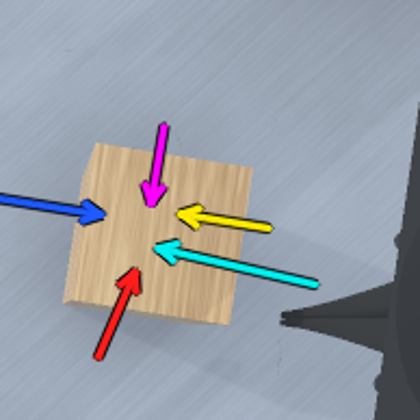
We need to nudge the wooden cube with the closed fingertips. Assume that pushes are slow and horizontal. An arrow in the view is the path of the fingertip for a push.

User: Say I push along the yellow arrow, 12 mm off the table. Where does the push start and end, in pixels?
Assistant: From (268, 228) to (181, 214)

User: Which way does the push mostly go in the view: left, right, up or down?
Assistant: left

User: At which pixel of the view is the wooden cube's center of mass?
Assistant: (147, 243)

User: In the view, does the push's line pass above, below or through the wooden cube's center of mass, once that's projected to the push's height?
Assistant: Above it

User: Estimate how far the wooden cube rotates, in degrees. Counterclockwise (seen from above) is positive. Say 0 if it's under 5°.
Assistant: 15
